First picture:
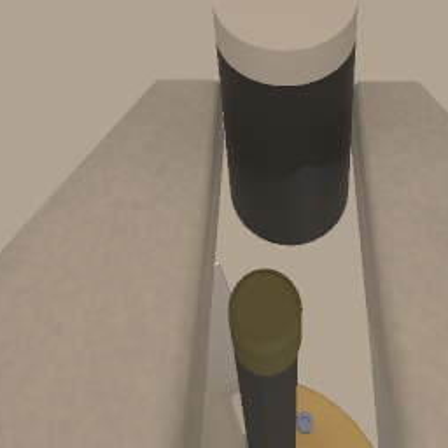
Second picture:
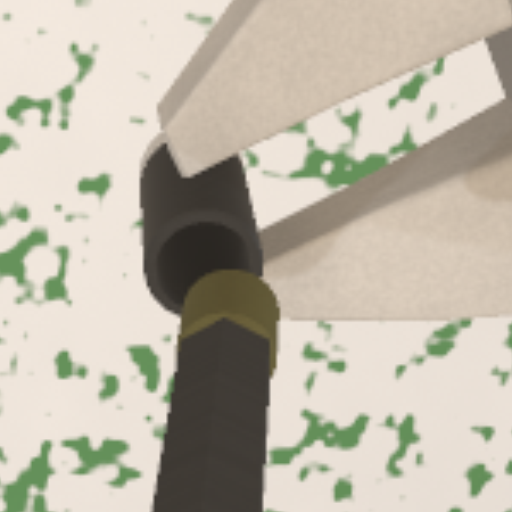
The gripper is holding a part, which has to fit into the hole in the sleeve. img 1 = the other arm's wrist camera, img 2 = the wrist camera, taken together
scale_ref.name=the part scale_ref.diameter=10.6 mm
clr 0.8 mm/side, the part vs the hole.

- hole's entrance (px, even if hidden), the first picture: (289, 187)
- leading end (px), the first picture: (264, 307)
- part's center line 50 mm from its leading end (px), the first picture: (270, 403)
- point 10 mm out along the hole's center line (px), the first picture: (290, 230)
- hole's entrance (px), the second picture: (203, 267)
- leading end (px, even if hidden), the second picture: (231, 308)
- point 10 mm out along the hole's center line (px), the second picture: (208, 300)
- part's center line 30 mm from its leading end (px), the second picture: (214, 455)
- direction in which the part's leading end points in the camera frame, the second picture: [0.16, -0.56, 0.81]
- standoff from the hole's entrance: 23.2 mm
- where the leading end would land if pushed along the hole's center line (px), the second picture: (218, 230)
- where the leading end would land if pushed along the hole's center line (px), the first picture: (259, 215)

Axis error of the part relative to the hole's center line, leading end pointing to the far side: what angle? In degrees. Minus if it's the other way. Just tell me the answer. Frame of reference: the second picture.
-1

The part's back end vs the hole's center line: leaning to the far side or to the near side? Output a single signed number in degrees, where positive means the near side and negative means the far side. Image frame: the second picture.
-1

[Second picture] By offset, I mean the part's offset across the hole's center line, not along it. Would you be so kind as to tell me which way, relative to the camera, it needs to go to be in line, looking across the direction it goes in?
Away from the camera

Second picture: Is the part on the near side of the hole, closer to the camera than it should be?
Yes

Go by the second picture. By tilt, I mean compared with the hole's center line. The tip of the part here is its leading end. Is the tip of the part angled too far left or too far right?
Too far right

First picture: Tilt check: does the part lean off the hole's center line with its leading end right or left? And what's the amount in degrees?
0 degrees
